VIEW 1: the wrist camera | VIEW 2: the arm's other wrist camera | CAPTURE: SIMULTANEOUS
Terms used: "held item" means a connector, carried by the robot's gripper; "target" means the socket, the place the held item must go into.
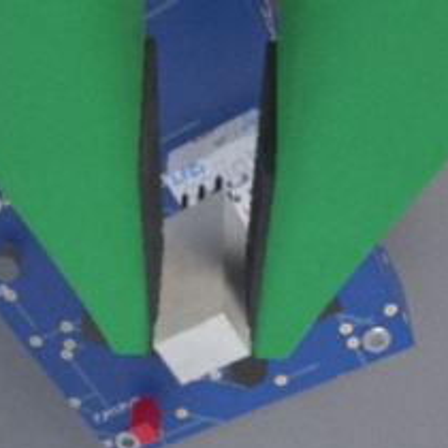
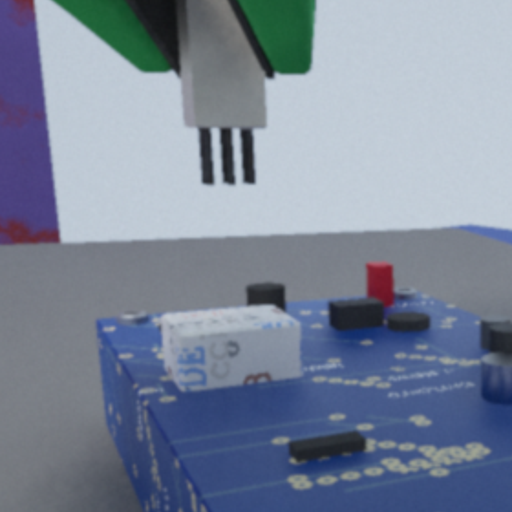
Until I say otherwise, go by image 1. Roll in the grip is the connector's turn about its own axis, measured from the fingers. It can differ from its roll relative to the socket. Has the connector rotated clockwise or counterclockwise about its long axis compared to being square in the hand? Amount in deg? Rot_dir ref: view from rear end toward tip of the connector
counterclockwise, 32 degrees
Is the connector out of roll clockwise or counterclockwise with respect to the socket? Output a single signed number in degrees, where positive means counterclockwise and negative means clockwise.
2
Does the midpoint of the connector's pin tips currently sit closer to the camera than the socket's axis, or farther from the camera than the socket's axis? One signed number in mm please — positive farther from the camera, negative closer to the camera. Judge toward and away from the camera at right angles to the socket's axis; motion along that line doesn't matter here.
-9.8
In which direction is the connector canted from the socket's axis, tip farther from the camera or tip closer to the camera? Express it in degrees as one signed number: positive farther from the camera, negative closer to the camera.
0
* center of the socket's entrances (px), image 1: [233, 192]
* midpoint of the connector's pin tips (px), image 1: [206, 195]
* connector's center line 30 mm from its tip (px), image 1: [202, 328]
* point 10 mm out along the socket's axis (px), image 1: [233, 226]
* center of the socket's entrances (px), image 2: [229, 318]
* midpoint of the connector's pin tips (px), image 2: [229, 184]
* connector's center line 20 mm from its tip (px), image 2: [218, 14]
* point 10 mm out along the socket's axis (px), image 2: [225, 247]
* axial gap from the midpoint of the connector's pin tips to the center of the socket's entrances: 19.2 mm
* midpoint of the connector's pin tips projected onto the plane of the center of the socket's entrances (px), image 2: [238, 334]
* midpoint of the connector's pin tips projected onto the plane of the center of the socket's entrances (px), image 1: [208, 130]
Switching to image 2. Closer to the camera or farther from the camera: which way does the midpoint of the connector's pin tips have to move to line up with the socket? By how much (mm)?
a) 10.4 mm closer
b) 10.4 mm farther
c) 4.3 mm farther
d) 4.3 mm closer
b
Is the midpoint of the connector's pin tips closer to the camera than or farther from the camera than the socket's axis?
closer
